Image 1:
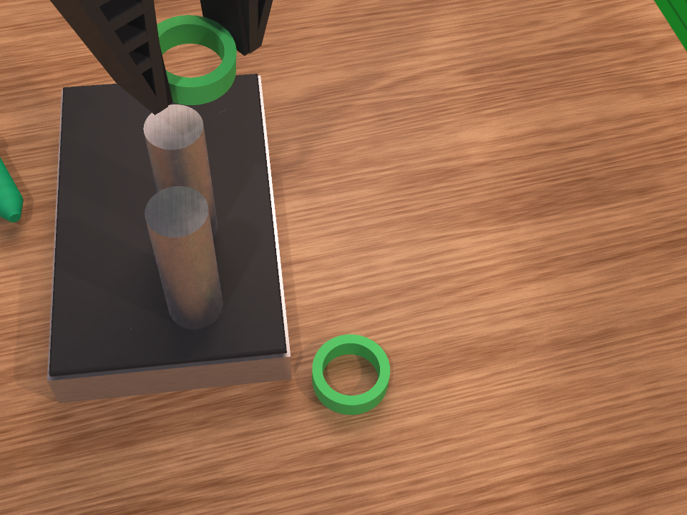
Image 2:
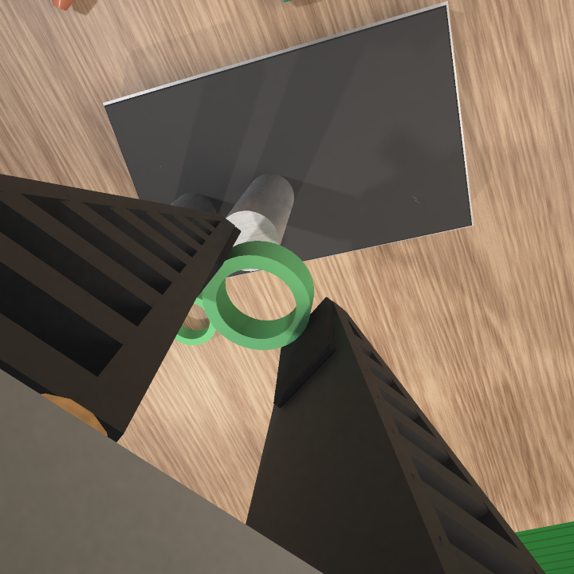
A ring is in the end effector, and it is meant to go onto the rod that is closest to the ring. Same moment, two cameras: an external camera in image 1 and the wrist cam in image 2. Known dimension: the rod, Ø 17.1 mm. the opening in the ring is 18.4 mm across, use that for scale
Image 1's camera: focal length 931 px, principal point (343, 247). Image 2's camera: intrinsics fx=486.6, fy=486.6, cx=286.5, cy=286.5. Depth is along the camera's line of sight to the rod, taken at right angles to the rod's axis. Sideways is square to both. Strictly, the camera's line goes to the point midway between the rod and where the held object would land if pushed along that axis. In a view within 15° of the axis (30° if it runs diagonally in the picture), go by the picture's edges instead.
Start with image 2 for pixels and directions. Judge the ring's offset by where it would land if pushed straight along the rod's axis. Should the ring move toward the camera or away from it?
toward
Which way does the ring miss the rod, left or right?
right
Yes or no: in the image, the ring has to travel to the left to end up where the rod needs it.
Yes
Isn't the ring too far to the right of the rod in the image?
Yes
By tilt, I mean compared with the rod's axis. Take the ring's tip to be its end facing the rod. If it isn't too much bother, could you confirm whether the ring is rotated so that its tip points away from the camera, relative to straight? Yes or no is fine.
No
